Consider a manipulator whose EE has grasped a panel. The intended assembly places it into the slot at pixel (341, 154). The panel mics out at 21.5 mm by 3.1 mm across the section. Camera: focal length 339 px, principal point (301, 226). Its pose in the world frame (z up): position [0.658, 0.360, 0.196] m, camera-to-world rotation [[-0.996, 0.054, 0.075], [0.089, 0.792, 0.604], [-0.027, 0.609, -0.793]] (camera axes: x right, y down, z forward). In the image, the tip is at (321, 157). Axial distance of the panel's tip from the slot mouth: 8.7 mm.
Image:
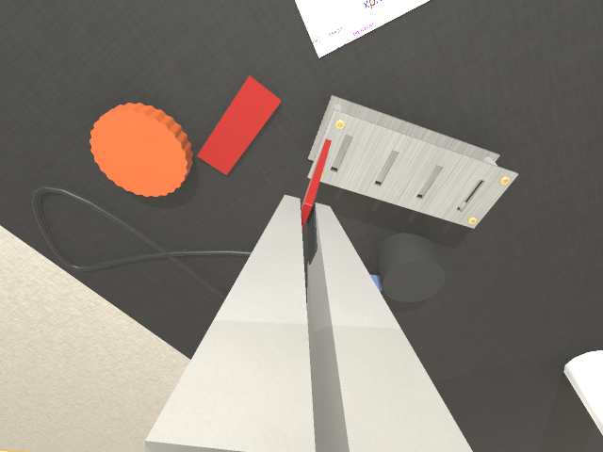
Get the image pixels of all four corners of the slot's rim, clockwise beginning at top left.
(345, 134), (353, 136), (336, 172), (330, 170)
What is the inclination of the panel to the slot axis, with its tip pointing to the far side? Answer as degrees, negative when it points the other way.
2
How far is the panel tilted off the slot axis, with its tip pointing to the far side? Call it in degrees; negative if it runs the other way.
2
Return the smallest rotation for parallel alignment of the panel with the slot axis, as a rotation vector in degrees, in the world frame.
[-1, -9, 0]
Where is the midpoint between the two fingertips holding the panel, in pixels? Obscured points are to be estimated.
(304, 206)
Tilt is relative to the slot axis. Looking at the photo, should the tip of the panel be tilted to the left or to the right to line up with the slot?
To the left.
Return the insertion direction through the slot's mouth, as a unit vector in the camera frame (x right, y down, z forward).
[0.03, -0.61, 0.79]
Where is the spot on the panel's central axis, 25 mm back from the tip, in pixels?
(314, 181)
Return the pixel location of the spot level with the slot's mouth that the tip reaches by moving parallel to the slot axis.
(321, 150)
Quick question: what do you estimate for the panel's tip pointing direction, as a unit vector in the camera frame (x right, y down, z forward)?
[0.18, -0.59, 0.79]
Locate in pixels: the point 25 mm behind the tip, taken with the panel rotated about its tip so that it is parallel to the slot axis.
(322, 182)
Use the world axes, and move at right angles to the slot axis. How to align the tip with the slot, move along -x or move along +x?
-x
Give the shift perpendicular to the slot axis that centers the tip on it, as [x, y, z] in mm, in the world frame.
[-10.6, 2.9, 0.0]
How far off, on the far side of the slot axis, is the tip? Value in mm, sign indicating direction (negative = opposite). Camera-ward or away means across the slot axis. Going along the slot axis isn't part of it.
-3
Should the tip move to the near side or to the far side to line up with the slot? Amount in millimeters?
3 mm to the far side
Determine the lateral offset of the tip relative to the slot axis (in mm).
11
